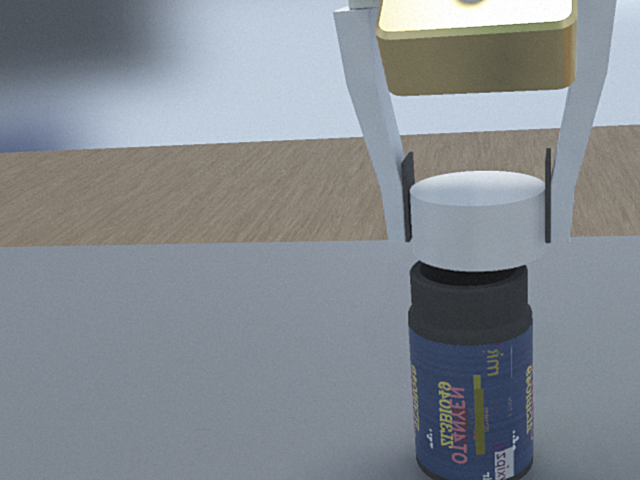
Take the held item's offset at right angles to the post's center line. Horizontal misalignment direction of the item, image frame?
right
